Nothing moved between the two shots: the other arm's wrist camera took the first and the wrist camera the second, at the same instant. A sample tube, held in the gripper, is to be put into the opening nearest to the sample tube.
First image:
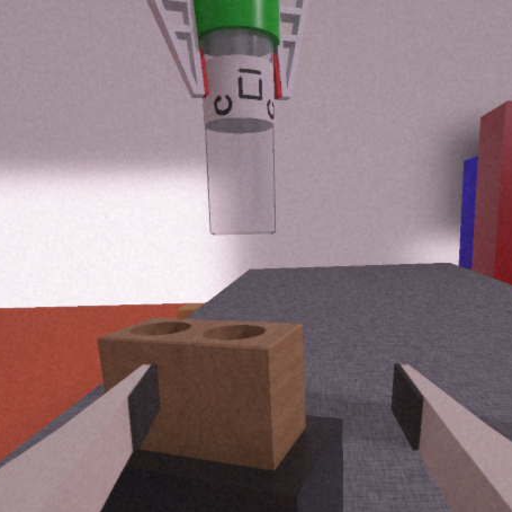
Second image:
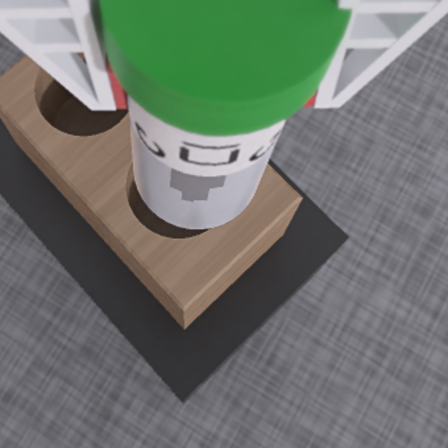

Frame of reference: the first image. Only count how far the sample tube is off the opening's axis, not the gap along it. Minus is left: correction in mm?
-6.4 mm
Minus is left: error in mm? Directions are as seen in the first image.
6.4 mm
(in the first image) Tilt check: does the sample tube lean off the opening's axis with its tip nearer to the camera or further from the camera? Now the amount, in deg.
2° nearer
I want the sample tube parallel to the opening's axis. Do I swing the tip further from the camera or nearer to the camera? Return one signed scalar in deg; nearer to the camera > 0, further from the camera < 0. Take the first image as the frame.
-2
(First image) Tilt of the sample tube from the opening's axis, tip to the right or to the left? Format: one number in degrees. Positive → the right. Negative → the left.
-1
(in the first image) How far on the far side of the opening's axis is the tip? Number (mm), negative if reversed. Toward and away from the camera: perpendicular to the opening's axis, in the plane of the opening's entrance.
-4.6
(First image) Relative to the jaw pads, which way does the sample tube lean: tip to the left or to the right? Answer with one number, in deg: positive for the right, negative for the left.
-4
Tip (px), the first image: (243, 234)
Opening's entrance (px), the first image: (234, 331)
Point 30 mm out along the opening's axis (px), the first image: (230, 264)
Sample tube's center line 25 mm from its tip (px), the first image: (241, 172)
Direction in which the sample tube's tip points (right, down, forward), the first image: [0.02, 0.98, 0.21]
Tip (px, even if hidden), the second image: (196, 168)
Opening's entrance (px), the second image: (178, 185)
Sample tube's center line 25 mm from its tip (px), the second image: (202, 131)
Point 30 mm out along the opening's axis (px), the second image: (177, 155)
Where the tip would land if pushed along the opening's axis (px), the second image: (194, 209)
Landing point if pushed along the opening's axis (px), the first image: (248, 333)
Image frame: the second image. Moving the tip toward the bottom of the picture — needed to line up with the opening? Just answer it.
No
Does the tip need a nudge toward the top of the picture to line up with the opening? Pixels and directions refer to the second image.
Yes
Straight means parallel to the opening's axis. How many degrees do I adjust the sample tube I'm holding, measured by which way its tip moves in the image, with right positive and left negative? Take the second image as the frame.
2°
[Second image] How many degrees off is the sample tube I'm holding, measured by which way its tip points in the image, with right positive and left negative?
-2°
